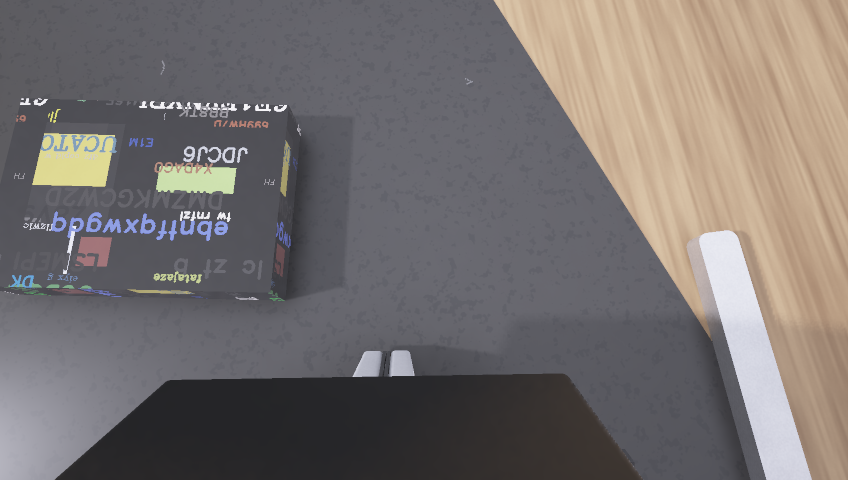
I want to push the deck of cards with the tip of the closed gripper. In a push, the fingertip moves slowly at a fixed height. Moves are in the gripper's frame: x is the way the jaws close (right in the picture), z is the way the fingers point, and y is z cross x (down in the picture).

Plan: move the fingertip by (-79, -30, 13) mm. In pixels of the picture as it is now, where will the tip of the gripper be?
(168, 280)

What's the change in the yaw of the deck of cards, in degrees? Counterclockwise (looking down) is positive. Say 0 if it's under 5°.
0
